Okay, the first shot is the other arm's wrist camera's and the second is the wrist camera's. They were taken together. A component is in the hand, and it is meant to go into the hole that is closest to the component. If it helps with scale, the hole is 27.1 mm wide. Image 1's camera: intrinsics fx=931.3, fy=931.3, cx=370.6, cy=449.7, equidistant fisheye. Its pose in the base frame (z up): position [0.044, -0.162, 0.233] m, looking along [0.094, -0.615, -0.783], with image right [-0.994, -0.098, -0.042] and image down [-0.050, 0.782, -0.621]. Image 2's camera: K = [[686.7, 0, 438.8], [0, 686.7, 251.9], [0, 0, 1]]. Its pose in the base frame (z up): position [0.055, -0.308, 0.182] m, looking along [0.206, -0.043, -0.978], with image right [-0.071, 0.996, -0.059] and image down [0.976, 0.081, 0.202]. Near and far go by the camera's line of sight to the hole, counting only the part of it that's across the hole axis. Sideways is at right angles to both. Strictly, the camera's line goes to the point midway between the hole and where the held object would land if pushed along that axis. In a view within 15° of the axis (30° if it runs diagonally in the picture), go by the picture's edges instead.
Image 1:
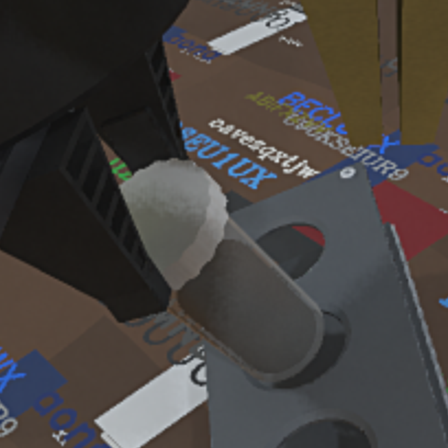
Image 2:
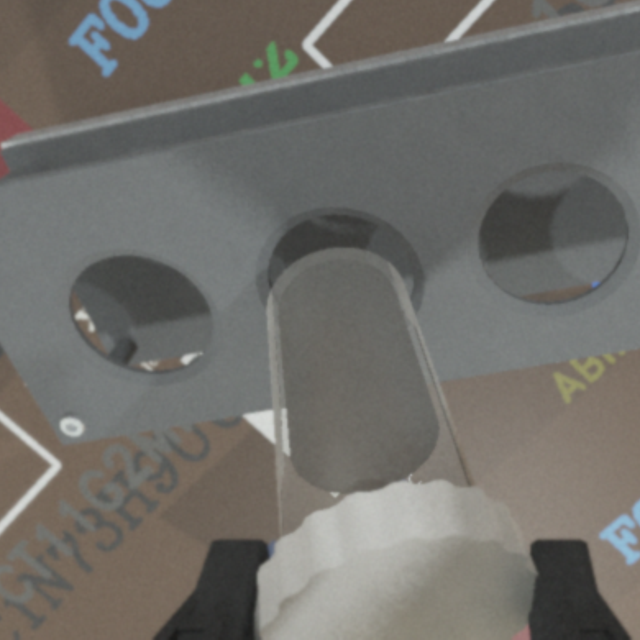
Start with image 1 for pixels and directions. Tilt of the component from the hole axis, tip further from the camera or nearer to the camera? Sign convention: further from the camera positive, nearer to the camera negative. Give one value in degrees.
10.4

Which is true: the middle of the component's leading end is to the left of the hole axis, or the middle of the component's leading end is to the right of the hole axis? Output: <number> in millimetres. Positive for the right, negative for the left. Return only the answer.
-2

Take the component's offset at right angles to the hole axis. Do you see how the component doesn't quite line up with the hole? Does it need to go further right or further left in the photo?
It needs to go further right.

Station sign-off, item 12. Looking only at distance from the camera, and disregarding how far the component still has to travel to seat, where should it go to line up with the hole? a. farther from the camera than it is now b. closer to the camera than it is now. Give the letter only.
b

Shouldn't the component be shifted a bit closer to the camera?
Yes

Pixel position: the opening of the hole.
(295, 345)

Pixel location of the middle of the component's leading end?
(282, 338)

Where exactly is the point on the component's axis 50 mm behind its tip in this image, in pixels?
(176, 244)

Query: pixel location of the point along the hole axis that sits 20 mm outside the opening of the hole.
(264, 294)

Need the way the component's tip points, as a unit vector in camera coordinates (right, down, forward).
[0.39, 0.32, 0.86]

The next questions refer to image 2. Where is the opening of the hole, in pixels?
(340, 284)

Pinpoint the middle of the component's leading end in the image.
(337, 303)

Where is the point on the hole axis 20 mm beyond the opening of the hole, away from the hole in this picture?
(324, 348)

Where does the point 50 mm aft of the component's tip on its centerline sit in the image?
(386, 541)

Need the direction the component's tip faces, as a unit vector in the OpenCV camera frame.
[-0.24, -0.52, 0.82]

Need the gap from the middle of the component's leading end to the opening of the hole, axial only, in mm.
3 mm

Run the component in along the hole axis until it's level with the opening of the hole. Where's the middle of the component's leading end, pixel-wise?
(339, 295)

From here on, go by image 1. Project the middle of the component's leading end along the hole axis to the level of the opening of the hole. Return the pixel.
(287, 346)

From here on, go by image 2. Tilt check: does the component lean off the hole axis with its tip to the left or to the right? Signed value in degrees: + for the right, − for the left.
-14.7
